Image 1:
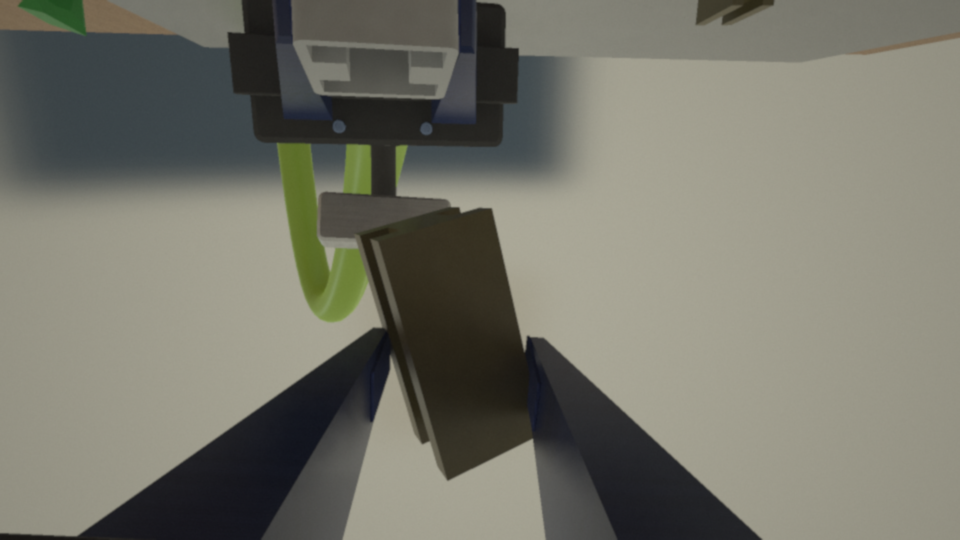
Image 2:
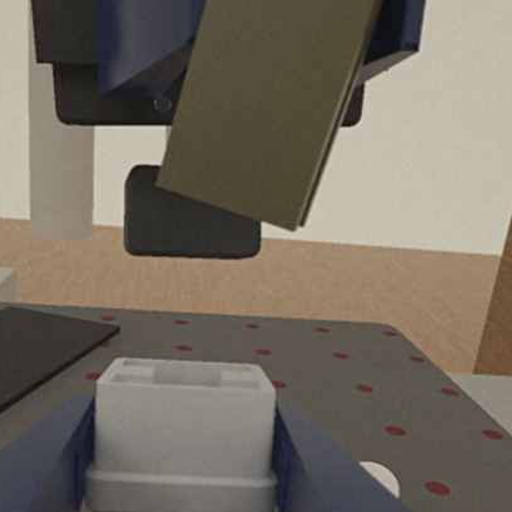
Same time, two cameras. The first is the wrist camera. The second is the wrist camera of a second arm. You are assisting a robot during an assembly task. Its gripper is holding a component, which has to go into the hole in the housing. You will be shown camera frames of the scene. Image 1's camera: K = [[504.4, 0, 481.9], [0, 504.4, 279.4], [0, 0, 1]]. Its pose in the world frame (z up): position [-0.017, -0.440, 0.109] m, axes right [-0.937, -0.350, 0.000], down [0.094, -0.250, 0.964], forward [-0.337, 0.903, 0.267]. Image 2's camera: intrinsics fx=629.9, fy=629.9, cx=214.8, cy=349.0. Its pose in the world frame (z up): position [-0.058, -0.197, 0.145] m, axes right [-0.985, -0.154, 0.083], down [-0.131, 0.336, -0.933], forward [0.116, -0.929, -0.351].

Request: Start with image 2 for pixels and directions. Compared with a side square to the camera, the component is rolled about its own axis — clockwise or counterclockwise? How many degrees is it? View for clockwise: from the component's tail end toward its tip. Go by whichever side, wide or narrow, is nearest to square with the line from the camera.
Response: 10 degrees clockwise
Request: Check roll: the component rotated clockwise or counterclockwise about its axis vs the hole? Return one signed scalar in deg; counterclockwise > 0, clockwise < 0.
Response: -13
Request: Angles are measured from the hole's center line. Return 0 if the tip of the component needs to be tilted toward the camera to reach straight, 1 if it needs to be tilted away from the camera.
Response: 0
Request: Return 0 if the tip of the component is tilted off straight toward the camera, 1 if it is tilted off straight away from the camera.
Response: 1
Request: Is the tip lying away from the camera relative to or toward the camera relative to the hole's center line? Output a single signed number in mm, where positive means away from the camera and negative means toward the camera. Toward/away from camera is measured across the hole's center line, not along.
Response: -0.1
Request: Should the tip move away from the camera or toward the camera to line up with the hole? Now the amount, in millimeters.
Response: 0.1 mm away
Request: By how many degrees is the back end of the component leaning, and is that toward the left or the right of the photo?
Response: 14°, toward the right.
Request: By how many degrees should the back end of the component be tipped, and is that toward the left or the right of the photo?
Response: 14°, toward the left.
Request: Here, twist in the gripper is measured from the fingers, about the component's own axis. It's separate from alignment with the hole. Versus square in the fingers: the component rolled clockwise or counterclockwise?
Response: clockwise
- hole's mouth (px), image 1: [379, 74]
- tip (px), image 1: [418, 221]
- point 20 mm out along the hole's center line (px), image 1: [382, 161]
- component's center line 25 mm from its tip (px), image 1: [444, 319]
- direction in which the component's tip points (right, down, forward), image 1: [-0.23, -0.94, -0.25]
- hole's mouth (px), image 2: [187, 373]
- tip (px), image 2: [236, 207]
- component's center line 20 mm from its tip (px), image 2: [269, 104]
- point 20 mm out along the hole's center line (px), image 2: [192, 275]
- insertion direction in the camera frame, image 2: [-0.06, 0.99, 0.13]
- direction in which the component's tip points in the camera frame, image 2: [-0.30, 0.91, 0.28]
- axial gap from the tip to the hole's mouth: 33.8 mm
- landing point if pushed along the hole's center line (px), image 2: [226, 375]
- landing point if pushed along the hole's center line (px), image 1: [415, 76]
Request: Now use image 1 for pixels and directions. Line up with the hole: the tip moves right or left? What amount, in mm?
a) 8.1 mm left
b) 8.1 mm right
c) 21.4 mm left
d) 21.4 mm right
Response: a
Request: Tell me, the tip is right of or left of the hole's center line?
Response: right
